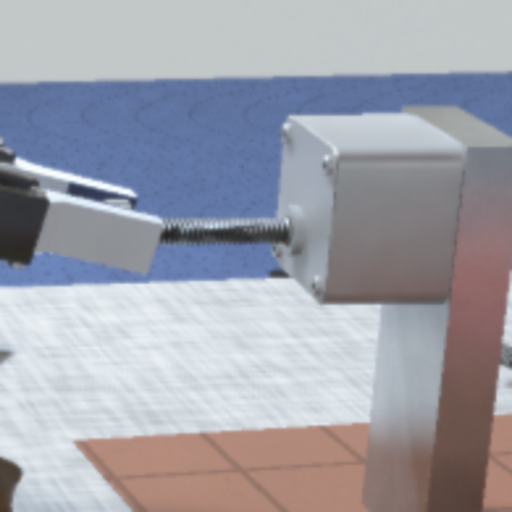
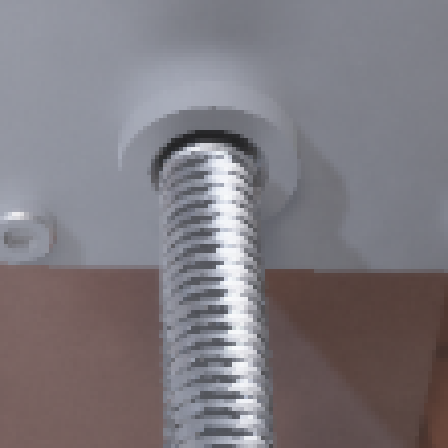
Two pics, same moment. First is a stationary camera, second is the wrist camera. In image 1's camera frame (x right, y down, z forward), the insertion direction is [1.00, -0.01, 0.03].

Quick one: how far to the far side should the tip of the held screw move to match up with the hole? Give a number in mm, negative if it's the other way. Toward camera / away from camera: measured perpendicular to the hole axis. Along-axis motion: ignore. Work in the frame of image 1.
0.0
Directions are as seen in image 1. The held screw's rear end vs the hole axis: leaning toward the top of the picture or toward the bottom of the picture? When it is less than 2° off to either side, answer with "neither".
neither
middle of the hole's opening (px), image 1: [287, 231]
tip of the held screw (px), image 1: [286, 231]
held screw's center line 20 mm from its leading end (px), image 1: [218, 231]
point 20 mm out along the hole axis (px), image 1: [219, 231]
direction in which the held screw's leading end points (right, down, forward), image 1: [1.00, -0.01, 0.03]
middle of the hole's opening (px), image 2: [209, 172]
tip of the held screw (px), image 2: [208, 173]
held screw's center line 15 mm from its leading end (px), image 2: [214, 315]
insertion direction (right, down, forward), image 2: [0.03, -0.69, 0.72]
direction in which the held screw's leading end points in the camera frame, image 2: [0.03, -0.69, 0.73]
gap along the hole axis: 0.2 mm
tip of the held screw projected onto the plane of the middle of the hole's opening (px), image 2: [208, 172]
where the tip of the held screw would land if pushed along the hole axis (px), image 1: [287, 231]
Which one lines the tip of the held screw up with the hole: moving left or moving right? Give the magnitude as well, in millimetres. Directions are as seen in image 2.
0.0 mm
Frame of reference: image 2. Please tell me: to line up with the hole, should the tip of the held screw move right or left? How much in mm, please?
0.0 mm
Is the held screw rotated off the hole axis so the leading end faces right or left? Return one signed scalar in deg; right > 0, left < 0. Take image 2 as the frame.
0
